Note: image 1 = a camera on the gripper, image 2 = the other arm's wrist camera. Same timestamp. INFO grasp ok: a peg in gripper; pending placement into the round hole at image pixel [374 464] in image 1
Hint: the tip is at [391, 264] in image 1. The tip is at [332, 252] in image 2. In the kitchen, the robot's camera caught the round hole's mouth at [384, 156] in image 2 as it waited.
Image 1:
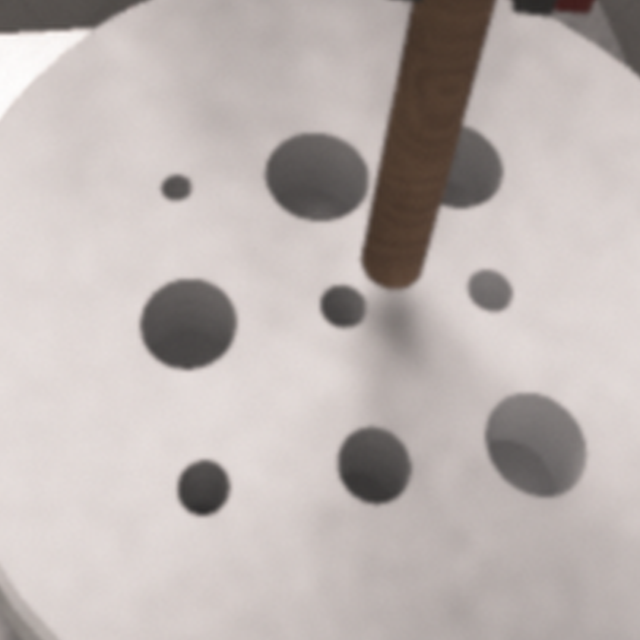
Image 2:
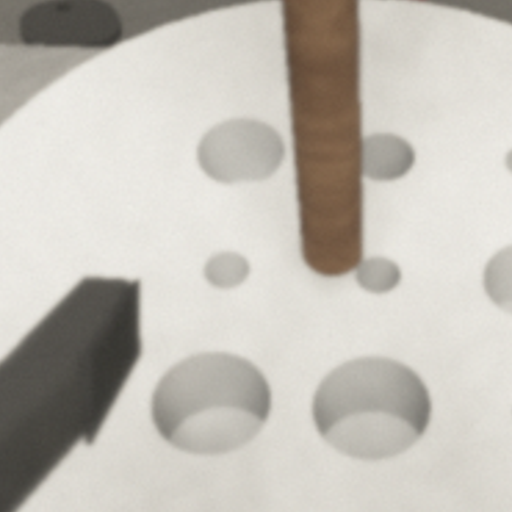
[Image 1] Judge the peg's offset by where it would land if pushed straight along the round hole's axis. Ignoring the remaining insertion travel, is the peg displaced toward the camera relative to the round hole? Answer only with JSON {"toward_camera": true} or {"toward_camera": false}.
{"toward_camera": false}
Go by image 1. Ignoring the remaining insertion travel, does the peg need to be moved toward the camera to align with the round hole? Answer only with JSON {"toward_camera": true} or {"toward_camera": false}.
{"toward_camera": true}
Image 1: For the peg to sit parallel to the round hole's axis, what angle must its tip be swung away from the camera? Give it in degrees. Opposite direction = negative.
3
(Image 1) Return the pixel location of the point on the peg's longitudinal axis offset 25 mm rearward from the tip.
[413, 172]
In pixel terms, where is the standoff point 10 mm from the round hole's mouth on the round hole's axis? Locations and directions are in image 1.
[383, 438]
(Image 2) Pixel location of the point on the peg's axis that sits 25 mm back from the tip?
[328, 166]
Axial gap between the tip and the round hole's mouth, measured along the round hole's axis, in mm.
8.9 mm
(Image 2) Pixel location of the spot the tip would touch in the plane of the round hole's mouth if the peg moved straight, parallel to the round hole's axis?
[334, 282]
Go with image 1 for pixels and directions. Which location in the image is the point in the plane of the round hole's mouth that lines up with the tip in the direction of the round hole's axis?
[383, 291]
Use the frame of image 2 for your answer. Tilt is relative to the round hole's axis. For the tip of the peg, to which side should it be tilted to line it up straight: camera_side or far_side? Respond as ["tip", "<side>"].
["tip", "camera_side"]
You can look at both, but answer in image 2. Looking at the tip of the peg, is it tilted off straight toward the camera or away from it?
Away
